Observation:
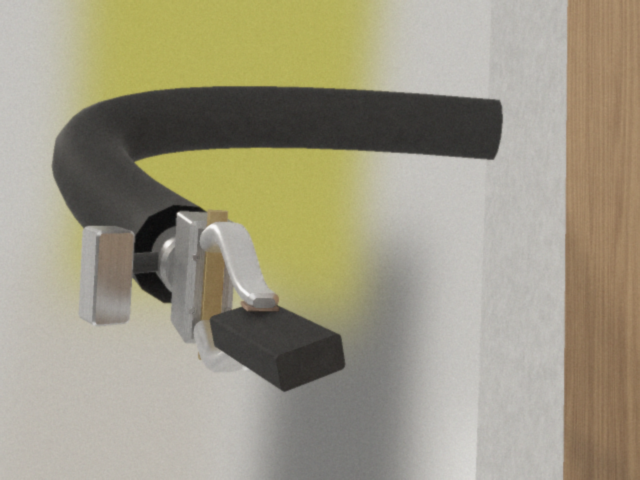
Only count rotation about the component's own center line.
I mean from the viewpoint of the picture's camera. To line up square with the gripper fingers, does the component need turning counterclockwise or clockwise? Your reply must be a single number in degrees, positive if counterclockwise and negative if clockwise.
-15.0
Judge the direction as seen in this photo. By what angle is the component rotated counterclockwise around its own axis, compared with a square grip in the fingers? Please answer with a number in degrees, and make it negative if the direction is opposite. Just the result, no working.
15.0
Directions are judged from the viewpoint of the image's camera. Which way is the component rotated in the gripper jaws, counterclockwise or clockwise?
Counterclockwise
